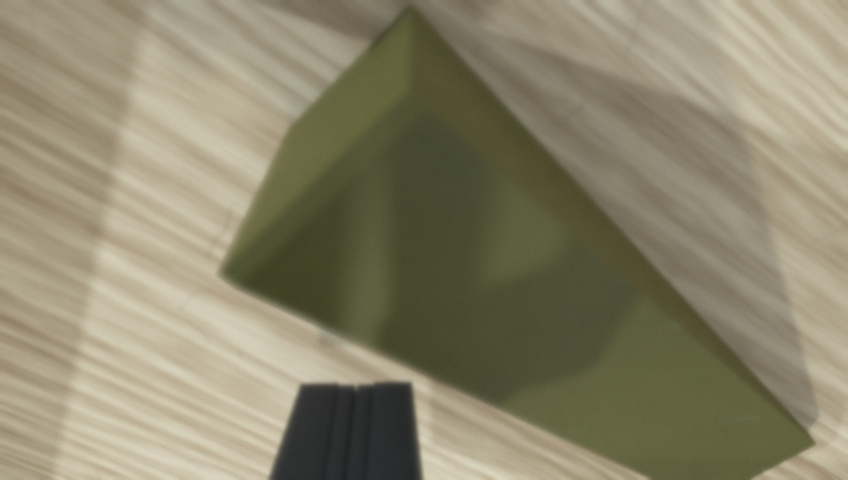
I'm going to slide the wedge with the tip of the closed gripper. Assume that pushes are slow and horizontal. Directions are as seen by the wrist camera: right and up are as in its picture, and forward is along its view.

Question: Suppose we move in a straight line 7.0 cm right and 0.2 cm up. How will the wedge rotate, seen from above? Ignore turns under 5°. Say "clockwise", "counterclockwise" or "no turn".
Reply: counterclockwise
